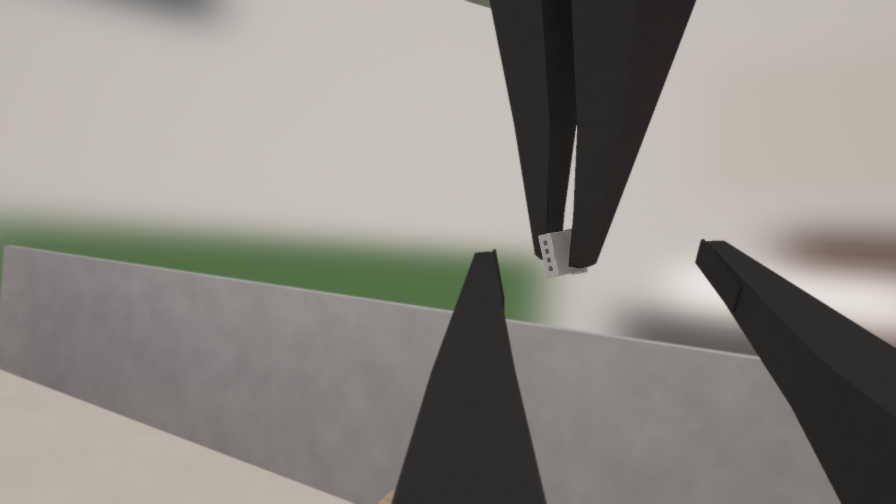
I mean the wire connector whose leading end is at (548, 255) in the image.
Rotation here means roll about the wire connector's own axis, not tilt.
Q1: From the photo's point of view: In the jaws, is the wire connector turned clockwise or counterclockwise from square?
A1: Counterclockwise
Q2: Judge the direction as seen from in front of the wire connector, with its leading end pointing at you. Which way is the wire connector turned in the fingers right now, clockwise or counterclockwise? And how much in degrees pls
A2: Counterclockwise, 20°
